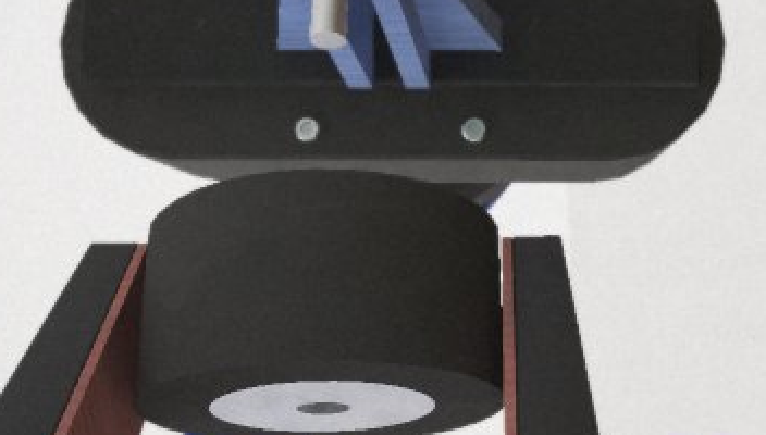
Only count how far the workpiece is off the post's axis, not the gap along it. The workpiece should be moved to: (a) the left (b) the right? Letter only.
a
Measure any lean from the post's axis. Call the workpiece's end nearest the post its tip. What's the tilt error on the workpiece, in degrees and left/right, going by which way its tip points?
1.8° left
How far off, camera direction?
8.0 mm too far from the camera.
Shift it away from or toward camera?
Toward
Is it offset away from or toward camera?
Away
